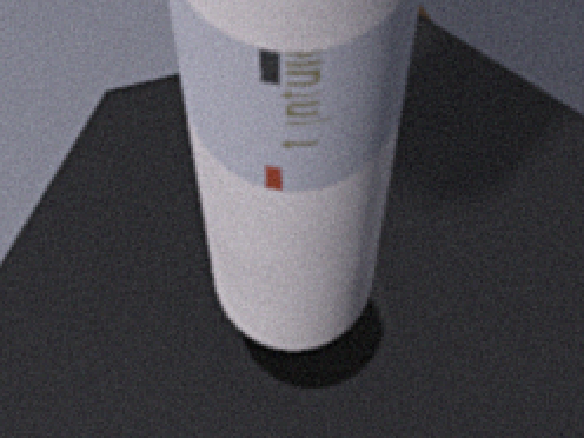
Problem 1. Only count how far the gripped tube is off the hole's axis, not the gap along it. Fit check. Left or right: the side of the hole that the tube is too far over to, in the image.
Left
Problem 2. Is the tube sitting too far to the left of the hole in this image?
Yes
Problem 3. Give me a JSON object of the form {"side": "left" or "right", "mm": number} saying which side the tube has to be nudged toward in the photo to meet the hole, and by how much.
{"side": "right", "mm": 3.0}
